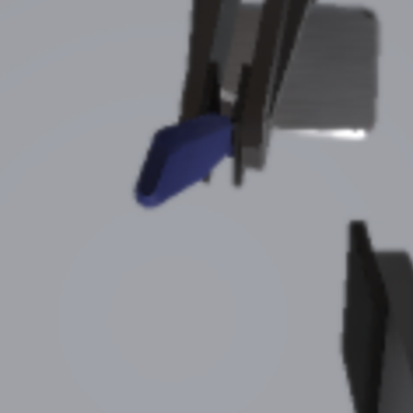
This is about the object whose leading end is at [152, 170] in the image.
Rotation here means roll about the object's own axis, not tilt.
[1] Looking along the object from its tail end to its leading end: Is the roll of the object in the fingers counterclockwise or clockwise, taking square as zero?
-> counterclockwise
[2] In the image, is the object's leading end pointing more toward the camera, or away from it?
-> toward
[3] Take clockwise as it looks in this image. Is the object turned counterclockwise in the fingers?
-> no
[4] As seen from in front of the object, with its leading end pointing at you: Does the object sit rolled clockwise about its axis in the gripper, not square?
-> yes
